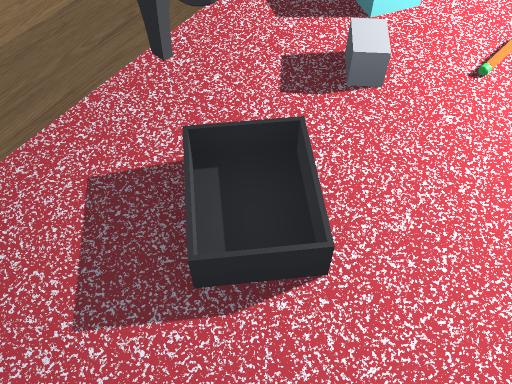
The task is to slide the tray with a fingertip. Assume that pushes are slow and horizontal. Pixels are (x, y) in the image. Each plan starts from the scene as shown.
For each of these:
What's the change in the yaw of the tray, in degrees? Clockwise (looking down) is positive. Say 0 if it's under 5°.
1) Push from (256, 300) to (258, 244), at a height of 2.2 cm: 0
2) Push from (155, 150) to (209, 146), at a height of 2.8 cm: 13
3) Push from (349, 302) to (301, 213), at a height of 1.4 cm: -20
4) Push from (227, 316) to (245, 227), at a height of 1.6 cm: 0
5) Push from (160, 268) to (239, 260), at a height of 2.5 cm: -21
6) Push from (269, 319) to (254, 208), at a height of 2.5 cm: 0
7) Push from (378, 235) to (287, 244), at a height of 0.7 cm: 17
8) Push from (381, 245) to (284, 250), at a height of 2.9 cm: 20
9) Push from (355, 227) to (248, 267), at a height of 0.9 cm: 39
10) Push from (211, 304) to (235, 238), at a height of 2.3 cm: 0
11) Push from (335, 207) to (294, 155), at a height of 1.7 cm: -12
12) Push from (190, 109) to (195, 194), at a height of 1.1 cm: -25
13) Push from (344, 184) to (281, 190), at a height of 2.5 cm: 0
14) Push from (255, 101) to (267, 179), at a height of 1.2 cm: 11
